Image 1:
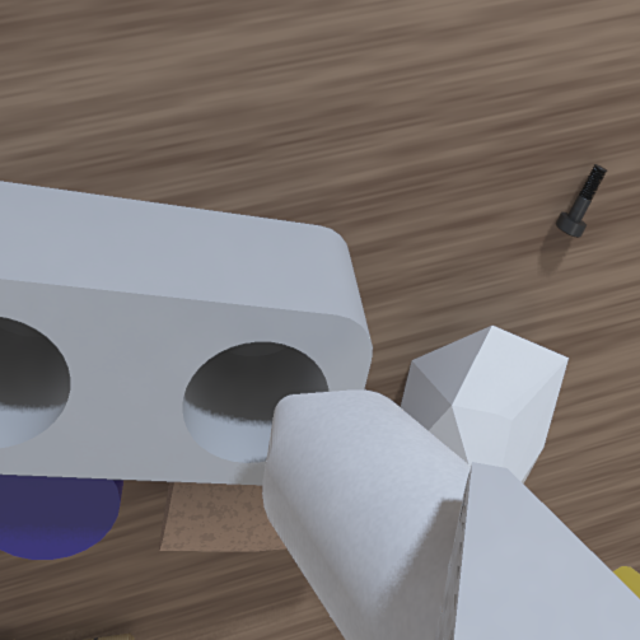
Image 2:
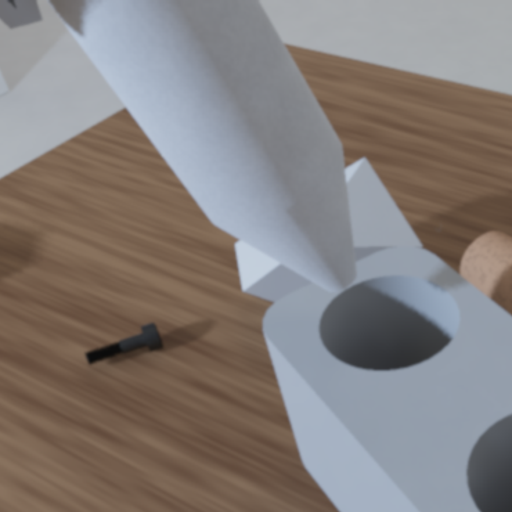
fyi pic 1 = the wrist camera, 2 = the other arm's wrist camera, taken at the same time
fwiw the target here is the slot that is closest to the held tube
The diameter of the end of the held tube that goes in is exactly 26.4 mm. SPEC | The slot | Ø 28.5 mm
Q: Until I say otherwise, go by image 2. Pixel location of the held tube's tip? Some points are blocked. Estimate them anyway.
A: (341, 280)

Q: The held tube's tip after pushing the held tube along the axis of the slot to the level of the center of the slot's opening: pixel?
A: (349, 321)

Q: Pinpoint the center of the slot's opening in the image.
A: (389, 320)

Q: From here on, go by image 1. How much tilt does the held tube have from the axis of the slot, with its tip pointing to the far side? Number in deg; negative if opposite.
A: 11

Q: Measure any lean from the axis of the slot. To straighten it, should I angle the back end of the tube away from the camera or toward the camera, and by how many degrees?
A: Away from the camera, 11 degrees

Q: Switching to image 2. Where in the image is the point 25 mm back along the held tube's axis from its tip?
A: (271, 174)

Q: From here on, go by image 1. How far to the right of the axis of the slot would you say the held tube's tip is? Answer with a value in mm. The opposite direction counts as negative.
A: 6

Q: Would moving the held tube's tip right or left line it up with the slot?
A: left

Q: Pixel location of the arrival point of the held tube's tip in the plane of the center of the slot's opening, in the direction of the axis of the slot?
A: (288, 378)

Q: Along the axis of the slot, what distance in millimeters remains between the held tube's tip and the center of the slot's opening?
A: 11 mm

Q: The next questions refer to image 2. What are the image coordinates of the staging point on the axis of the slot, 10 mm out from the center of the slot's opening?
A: (383, 282)

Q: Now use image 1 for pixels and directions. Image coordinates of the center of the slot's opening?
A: (257, 403)

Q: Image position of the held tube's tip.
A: (290, 411)

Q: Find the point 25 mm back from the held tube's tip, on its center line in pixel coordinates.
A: (345, 472)

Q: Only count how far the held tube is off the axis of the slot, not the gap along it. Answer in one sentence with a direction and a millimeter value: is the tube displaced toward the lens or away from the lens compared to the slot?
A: It is displaced 5 mm toward the lens.

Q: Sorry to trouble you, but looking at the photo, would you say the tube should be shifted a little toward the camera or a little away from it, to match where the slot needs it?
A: away

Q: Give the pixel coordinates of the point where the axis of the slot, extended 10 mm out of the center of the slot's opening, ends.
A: (257, 436)

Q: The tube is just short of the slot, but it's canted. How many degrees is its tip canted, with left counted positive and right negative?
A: +18°

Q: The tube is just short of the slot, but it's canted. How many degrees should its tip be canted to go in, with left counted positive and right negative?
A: -18°
